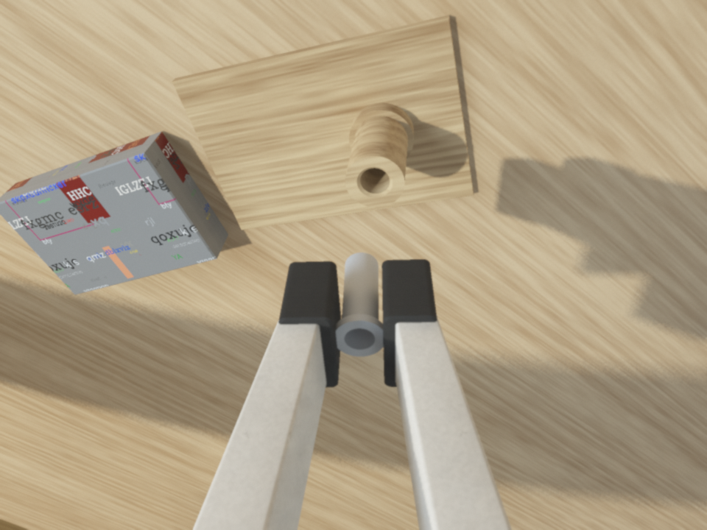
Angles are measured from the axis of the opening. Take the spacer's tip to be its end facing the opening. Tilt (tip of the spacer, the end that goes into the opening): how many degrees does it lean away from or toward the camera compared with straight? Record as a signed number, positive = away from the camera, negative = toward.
2°
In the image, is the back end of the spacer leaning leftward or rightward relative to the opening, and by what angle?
Rightward, 5°
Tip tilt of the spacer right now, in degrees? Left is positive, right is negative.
+5°
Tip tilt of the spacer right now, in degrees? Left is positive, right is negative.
+5°
